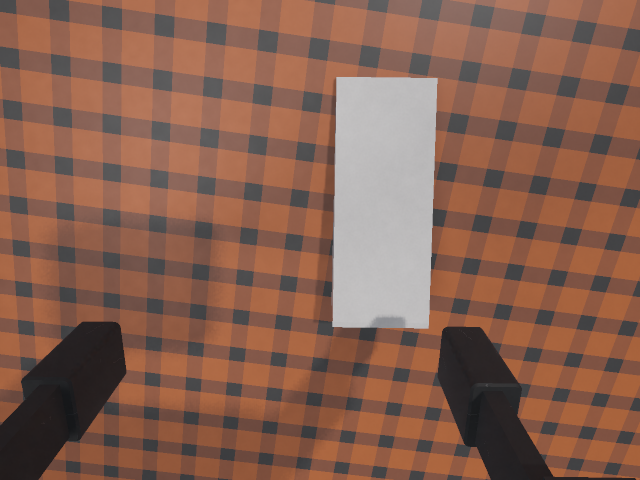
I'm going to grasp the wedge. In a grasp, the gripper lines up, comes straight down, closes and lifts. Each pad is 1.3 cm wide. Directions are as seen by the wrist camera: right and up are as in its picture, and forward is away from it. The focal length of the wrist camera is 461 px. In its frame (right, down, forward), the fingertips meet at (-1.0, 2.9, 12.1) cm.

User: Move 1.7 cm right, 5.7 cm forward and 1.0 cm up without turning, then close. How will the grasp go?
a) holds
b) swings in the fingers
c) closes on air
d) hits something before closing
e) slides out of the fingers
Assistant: a
